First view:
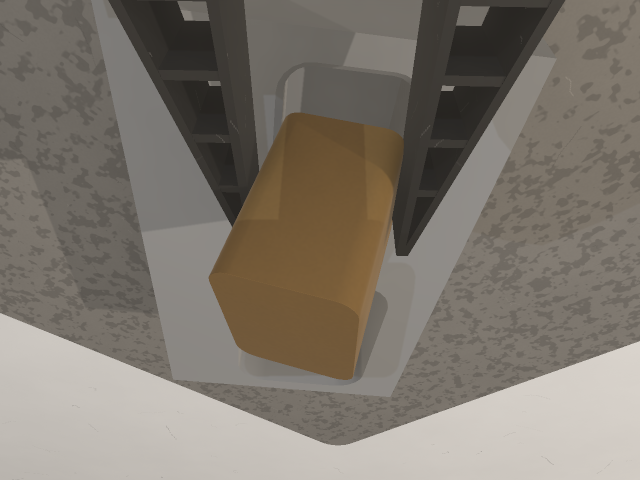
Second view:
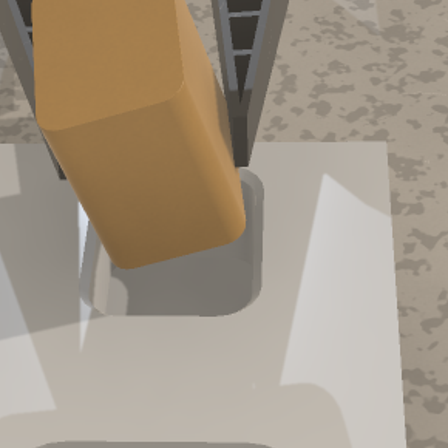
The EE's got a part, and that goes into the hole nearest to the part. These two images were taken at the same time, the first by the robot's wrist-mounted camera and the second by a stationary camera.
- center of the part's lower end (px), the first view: [341, 180]
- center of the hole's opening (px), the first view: [340, 151]
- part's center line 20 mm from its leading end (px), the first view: [316, 253]
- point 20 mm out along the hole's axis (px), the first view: [340, 207]
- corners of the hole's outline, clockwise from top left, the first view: [285, 66], [422, 83], [383, 216], [275, 205]
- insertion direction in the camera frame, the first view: [0.03, -0.72, 0.69]
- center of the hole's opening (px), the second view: [174, 236]
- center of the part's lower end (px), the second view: [171, 181]
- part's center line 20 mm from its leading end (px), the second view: [137, 110]
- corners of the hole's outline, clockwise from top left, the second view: [104, 170], [256, 169], [251, 309], [84, 309]
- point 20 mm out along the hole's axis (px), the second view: [168, 151]
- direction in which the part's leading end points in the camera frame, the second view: [0.29, 0.63, 0.72]
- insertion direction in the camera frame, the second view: [0.05, 0.79, 0.62]
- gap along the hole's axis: 12.3 mm
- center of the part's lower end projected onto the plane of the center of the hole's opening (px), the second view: [174, 233]
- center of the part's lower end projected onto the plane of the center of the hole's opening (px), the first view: [341, 148]
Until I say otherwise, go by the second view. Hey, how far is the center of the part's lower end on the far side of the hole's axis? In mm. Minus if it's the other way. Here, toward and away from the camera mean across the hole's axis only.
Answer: 0.9
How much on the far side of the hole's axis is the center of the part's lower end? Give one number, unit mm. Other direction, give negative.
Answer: 0.9
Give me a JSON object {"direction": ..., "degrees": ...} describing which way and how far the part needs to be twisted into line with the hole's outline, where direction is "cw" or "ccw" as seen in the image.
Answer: {"direction": "cw", "degrees": 6}
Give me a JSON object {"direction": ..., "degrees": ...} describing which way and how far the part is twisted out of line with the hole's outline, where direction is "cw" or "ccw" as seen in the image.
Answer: {"direction": "ccw", "degrees": 6}
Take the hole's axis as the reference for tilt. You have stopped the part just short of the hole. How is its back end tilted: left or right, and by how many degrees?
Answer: Left, 15°
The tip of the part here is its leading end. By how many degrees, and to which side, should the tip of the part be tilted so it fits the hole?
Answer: 15° to the left
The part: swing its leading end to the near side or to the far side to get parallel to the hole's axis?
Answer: near side
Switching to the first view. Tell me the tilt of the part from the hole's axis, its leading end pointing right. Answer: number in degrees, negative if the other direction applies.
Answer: 15
